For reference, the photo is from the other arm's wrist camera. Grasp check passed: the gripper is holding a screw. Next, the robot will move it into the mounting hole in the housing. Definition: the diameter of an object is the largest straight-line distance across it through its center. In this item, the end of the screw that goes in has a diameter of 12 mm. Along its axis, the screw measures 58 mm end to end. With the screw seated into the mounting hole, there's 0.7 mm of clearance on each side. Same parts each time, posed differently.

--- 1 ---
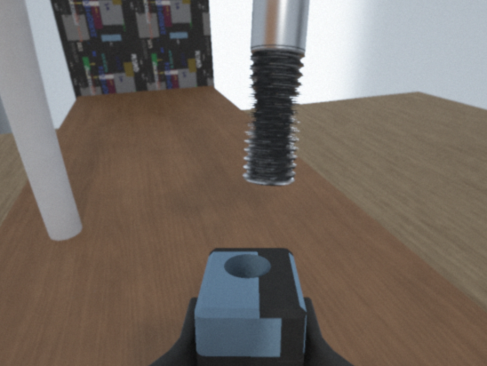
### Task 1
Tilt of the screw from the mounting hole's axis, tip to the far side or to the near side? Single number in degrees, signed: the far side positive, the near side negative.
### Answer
-5
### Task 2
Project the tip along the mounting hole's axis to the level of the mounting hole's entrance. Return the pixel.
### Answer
[266, 291]

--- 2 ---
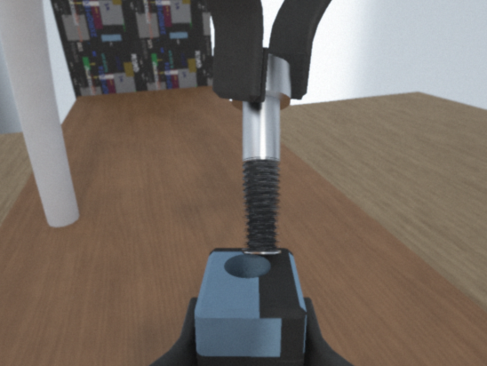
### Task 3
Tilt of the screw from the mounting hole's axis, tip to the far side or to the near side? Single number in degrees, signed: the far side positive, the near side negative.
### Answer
-25
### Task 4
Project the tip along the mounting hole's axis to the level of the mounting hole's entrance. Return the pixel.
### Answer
[261, 260]

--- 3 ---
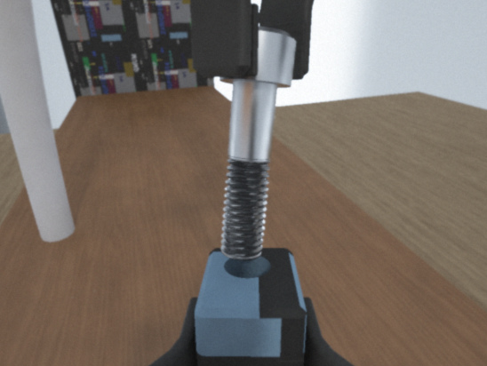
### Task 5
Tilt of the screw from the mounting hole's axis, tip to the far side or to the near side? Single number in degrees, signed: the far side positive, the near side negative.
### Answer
-5
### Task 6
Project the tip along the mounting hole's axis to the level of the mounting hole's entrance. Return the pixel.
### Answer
[241, 264]

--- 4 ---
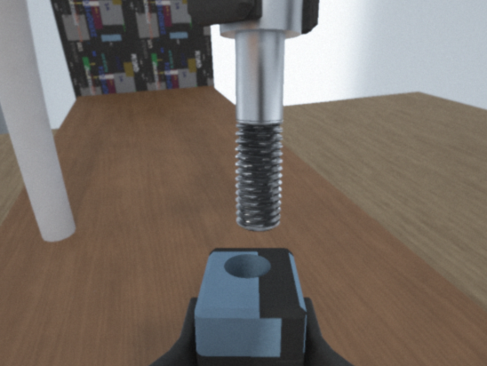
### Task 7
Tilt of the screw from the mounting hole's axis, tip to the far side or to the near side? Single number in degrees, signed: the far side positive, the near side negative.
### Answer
0
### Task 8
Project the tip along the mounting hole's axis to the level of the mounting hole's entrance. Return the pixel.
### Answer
[257, 269]

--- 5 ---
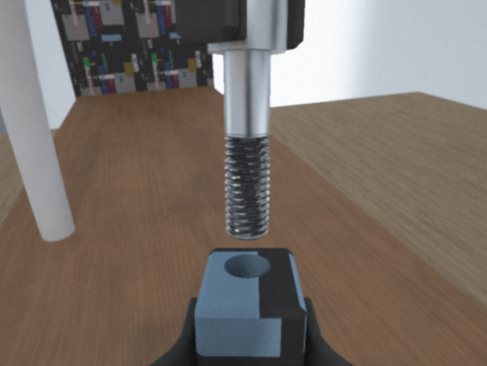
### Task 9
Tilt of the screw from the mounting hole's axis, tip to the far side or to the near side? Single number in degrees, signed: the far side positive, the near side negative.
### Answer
0
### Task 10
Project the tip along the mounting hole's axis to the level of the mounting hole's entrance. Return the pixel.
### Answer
[247, 265]

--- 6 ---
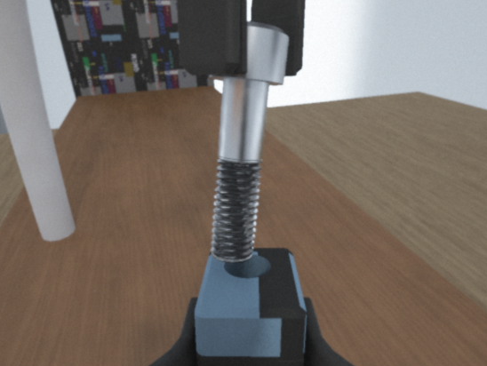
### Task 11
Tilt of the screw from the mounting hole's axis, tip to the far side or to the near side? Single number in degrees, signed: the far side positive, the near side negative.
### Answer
-3
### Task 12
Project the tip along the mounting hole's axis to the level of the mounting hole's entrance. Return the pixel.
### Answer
[232, 268]

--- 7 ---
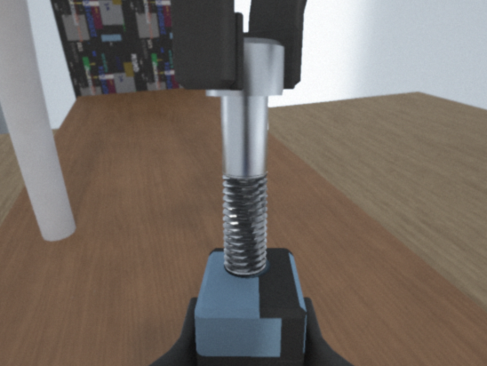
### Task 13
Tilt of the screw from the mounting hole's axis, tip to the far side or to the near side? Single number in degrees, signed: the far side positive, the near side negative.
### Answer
0
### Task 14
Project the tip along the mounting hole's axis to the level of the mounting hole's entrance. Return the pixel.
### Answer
[245, 268]

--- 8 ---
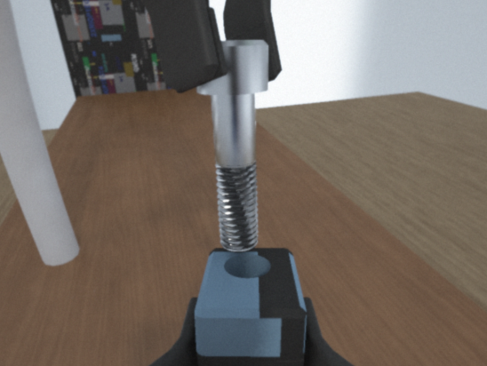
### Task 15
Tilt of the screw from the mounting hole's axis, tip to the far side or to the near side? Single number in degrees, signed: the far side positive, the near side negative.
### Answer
6
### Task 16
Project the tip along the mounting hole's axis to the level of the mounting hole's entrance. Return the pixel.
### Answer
[239, 249]
